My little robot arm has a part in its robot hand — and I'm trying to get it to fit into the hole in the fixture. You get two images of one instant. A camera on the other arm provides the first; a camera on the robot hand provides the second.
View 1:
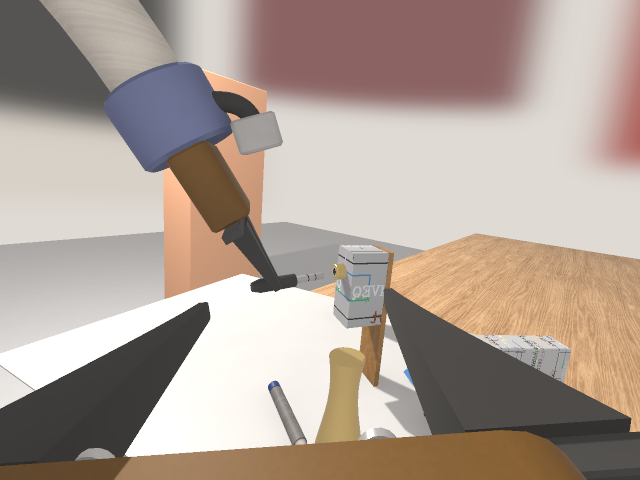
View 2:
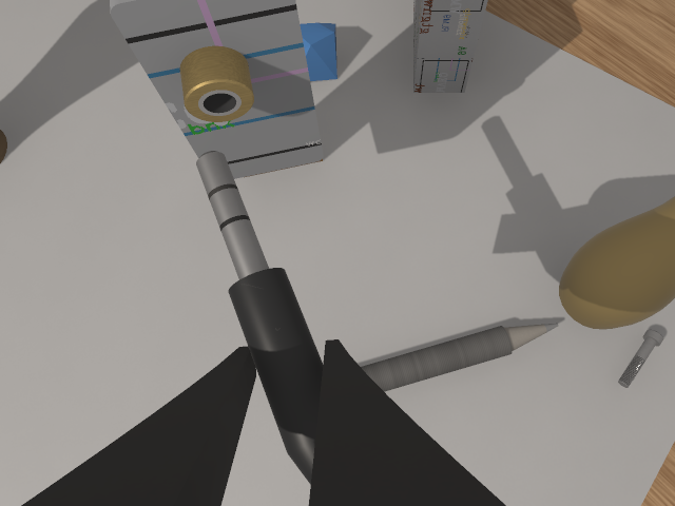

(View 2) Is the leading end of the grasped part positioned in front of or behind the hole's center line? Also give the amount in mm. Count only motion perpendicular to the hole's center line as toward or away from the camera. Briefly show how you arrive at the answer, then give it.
View 2: tip at (209, 156), hole at (220, 103)
View 1: tip at (322, 275), hole at (334, 271)
Let g be the gap along the axis, d the offset away from view 2's camera, and s the offset to the right in view 2
s ≈ -3.8 mm
In view 2 it looks 10.8 mm out along the axis: 0.81 g + 0.59 d + 0.01 s = 10.8
In view 1 it looks 3.2 mm across the axis (down is positive): 0.88 d + 0.48 s = 3.2
Solving: g = 9.2 mm, d = 5.7 mm
Answer: Behind, 5.7 mm
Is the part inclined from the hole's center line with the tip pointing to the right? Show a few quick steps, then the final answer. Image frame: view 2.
Tip at (209, 156)
50 mm back along its center line: (293, 376)
If it were straight, that would be at (241, 391)
The difference has a component of 53.9 px to the right
At about 5.45 px/mm, that's 53.9 / 5.45 = 9.9 mm
Its rear end leans asin(9.9 / 50) = 11° that way, so its tip points to the left
Answer: No
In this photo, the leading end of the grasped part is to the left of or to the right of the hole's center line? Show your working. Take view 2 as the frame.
Tip at (209, 156), hole at (220, 103)
Gap along the axis ≈ 9.3 mm
Pushed straight in, it lands at (204, 120)
Its miss has a component of 18.1 px to the left
Scale that way ≈ 4.72 px/mm
Offset = 18.1 / 4.72 = 3.8 mm
Answer: Left
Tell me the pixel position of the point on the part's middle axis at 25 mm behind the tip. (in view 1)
(299, 279)
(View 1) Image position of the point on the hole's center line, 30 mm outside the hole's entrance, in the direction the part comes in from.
(303, 272)
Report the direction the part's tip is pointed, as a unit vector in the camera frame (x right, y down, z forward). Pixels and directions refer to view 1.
[0.84, -0.08, 0.53]
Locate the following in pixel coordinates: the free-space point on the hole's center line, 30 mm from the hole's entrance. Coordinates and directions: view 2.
(239, 231)
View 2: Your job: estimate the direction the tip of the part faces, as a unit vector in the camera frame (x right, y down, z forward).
[-0.39, -0.87, 0.29]
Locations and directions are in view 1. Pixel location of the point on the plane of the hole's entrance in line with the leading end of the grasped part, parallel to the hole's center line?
(332, 275)
